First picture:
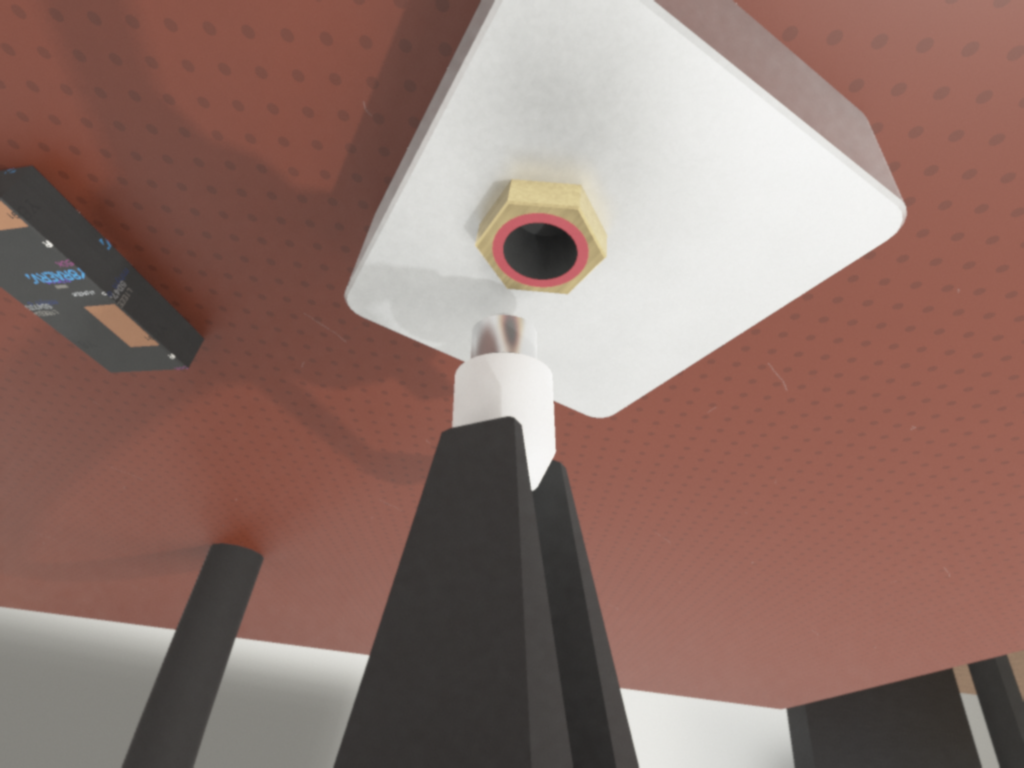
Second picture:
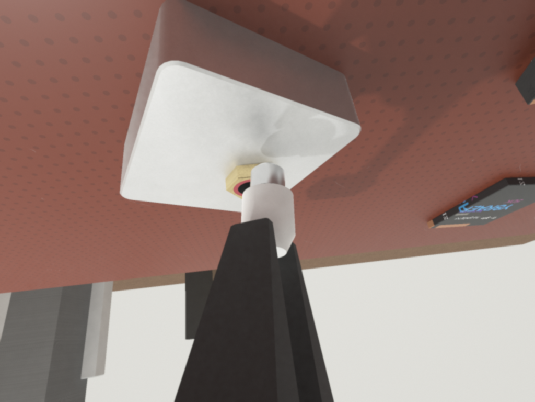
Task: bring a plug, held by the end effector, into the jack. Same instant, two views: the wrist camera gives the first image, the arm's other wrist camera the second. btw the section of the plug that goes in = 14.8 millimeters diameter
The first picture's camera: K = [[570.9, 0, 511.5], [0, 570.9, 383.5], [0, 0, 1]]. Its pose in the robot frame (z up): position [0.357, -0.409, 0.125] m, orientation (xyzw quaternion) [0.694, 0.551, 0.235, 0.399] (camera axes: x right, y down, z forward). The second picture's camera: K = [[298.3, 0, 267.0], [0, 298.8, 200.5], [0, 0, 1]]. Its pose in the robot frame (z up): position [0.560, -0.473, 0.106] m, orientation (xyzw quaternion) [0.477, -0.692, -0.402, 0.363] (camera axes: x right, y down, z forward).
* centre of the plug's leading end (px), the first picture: (503, 326)
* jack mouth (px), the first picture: (540, 252)
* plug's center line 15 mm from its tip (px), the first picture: (503, 382)
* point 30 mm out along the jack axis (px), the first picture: (525, 371)
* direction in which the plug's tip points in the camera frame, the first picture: [0.00, -0.87, 0.50]
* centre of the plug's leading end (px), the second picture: (267, 169)
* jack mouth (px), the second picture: (252, 188)
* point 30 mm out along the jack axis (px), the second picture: (259, 246)
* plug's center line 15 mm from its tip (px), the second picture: (267, 199)
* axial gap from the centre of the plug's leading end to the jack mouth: 2.3 mm
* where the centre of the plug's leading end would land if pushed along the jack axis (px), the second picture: (267, 165)
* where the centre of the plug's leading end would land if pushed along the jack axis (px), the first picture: (505, 318)
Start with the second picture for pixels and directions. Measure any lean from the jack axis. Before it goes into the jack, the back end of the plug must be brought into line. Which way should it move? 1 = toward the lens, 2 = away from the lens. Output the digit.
2
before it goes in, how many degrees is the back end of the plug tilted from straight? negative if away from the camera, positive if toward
+5°
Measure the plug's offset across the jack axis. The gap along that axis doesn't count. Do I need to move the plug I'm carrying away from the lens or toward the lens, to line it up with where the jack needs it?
I need to move it away from the lens.
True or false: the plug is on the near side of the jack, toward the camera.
True
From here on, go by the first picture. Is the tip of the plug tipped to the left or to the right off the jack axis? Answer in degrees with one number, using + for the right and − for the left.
-7
